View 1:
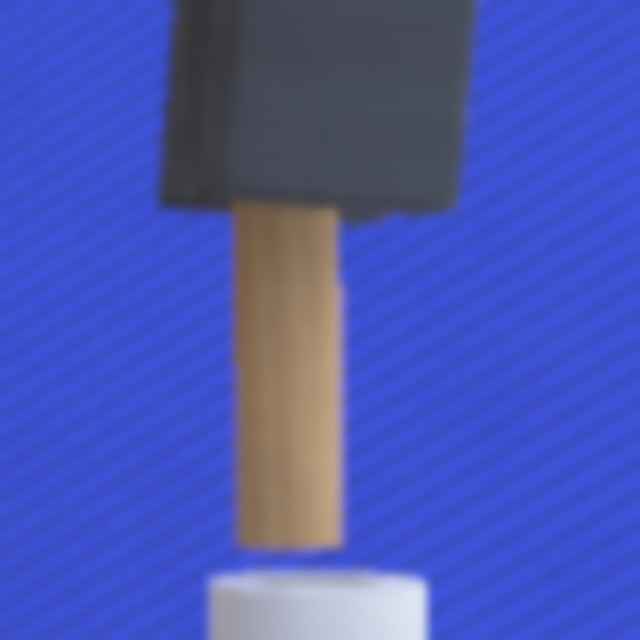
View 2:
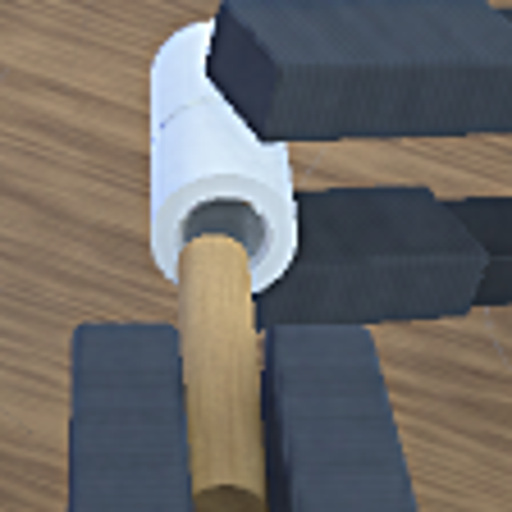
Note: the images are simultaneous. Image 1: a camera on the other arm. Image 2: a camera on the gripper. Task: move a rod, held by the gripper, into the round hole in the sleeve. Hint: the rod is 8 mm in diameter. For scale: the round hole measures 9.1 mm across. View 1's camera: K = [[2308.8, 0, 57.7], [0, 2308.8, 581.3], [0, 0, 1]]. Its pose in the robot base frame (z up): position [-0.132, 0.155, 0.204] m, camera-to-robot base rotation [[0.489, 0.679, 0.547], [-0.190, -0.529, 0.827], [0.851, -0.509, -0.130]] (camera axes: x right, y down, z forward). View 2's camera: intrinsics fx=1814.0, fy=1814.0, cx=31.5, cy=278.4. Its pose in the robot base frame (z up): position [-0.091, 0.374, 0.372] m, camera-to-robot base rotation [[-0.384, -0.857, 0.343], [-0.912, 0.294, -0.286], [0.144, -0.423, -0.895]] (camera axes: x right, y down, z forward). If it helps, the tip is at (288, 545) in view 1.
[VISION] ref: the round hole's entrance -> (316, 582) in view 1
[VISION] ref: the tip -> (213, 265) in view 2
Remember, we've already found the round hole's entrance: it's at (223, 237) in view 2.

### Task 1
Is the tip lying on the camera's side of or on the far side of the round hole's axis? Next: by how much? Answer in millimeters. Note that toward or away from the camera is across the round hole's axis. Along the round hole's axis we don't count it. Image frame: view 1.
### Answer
far side, 1 mm
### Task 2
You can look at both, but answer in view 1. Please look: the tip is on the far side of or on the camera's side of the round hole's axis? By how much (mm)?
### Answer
far side, 1 mm
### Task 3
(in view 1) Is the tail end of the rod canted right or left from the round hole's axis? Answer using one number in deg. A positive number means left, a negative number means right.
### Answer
1
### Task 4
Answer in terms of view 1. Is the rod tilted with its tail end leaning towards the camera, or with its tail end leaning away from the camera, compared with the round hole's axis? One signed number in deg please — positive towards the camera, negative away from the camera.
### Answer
0
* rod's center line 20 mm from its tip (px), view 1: (285, 280)
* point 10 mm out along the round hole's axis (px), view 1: (317, 450)
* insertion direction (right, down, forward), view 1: [0.00, 1.00, 0.09]
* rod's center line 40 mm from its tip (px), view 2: (224, 505)
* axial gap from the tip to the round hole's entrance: 3 mm
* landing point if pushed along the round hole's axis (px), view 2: (212, 252)
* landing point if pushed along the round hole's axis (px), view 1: (288, 580)
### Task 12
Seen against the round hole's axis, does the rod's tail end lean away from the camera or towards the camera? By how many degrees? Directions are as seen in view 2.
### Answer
away, 1°
